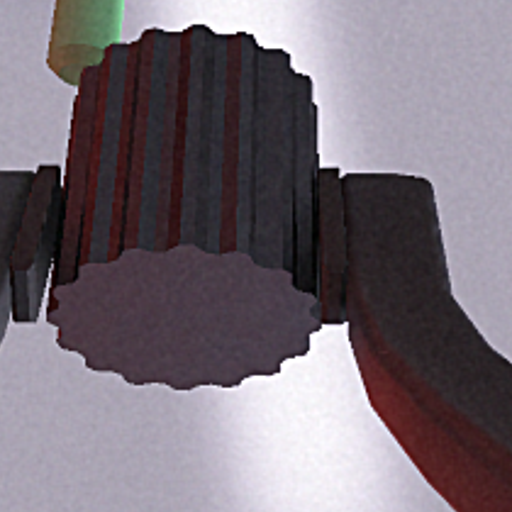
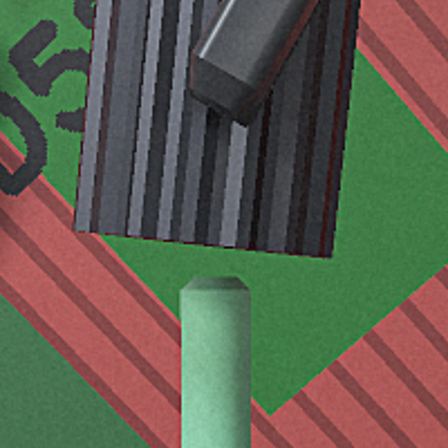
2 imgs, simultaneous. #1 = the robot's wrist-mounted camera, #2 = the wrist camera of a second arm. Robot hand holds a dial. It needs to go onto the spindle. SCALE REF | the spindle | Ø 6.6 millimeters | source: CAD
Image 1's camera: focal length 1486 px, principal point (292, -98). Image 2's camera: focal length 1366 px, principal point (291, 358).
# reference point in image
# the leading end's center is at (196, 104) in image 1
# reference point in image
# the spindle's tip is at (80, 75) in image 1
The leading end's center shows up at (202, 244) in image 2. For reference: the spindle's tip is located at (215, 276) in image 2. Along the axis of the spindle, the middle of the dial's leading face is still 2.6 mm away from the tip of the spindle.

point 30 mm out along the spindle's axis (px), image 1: (38, 390)
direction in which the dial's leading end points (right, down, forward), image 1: [0.00, -0.69, 0.72]
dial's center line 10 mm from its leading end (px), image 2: (214, 127)
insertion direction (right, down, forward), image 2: [0.00, 1.00, 0.05]
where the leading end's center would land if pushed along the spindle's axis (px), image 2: (202, 274)
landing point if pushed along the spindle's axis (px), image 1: (198, 81)
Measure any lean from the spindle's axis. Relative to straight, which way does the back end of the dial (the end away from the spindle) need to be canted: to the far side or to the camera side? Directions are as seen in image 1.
Far side
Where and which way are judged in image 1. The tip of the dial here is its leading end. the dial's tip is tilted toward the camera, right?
no
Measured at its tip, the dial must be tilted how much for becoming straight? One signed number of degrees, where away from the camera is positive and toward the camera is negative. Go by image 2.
-1.6°
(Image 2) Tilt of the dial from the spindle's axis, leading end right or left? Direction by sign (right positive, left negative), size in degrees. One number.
-6.2
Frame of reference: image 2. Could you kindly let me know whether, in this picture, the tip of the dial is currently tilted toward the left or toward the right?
The tip is tilted toward the left.
